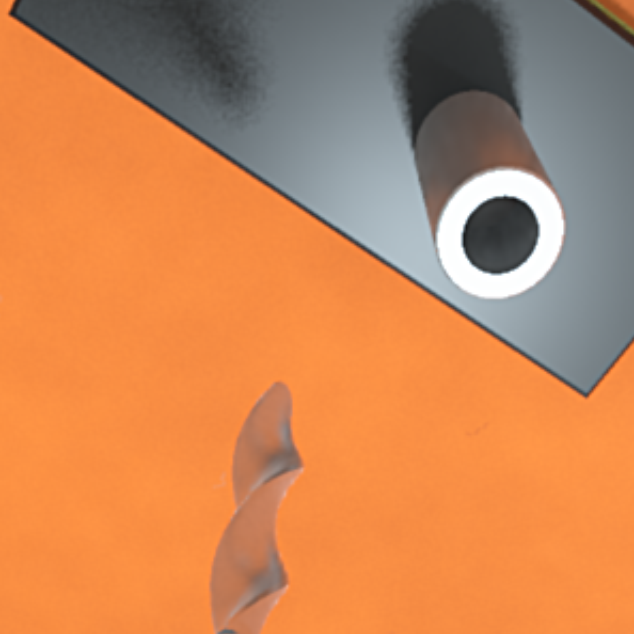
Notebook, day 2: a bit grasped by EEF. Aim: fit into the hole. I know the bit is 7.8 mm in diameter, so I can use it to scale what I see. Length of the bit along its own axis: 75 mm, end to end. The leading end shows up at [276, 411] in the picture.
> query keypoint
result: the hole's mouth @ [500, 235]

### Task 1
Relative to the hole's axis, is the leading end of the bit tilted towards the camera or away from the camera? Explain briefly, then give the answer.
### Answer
Leading end at [276, 411]
30 mm back along its center line: [249, 581]
If it were straight, that would be at [272, 543]
The difference has a component of 36.3 px away from the camera
At about 9.24 px/mm, that's 36.3 / 9.24 = 3.9 mm
Its tail end leans asin(3.9 / 30) = 7° that way, so its leading end points towards the camera
So: Towards
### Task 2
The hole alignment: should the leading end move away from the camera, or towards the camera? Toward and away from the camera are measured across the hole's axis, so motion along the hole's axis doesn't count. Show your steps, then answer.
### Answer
Leading end at [276, 411], hole at [500, 235]
Gap along the axis ≈ 24.6 mm
Pushed straight in, it lands at [279, 331]
Its miss has a component of 49.3 px away from the camera
Scale that way ≈ 8.12 px/mm
Offset = 49.3 / 8.12 = 6.1 mm
So: Towards
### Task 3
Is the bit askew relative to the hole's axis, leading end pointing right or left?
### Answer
Right
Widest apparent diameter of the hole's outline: 84 px
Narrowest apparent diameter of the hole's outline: 75 px
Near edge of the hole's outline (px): [496, 195]
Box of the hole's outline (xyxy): [460, 194, 540, 275]
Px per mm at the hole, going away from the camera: 8.5
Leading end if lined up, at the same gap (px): [527, 308]
